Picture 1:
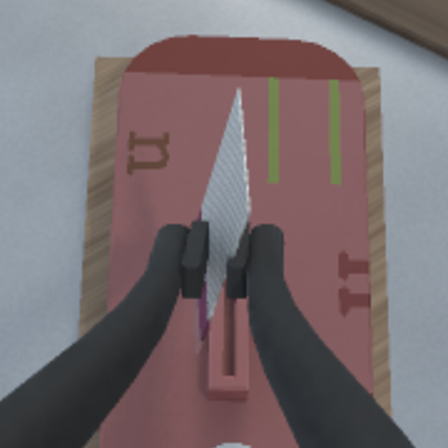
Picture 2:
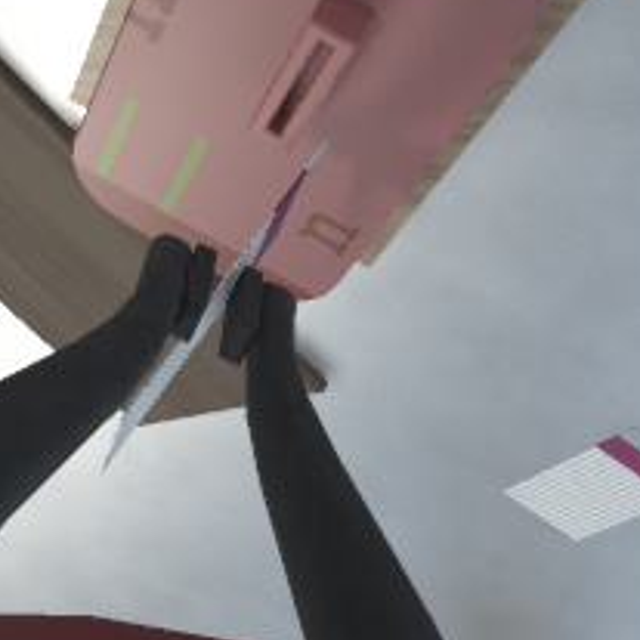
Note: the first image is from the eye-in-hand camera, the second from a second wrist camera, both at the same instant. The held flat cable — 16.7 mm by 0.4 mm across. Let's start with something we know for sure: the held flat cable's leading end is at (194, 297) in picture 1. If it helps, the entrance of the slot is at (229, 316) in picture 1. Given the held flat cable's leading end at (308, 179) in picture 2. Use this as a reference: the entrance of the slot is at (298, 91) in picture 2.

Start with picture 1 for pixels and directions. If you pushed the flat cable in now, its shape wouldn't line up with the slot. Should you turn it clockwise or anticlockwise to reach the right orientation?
Turn it clockwise.
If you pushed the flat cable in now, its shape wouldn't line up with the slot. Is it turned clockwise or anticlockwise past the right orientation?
It's turned anticlockwise past it.
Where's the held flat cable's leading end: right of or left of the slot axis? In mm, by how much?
left, 5 mm
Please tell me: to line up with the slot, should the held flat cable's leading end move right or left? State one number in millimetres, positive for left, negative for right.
-5
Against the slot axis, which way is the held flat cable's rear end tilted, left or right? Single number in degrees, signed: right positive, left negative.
+7.2
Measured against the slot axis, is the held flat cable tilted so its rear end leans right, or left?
right
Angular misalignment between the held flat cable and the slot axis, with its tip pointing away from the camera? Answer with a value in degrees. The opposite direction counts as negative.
-7.5
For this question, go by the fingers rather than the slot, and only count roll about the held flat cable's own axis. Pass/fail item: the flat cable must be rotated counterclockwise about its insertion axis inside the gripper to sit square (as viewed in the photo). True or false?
False
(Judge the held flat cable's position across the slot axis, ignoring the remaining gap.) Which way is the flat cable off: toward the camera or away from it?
Toward the camera, 2 mm.
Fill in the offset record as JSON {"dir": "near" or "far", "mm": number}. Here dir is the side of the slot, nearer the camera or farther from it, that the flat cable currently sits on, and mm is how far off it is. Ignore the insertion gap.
{"dir": "near", "mm": 2}
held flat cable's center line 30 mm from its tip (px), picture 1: (232, 182)
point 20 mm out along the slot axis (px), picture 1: (236, 264)
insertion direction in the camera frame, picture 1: [-0.08, 0.39, 0.92]
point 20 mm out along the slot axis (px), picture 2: (227, 223)
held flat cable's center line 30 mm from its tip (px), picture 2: (151, 392)
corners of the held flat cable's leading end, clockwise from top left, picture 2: (324, 142), (327, 144), (293, 213), (290, 211)
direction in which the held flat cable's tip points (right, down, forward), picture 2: [0.51, -0.73, 0.46]
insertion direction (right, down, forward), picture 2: [0.36, -0.75, 0.56]
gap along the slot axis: 11 mm
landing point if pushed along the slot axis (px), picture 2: (344, 108)
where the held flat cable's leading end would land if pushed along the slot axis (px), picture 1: (192, 323)
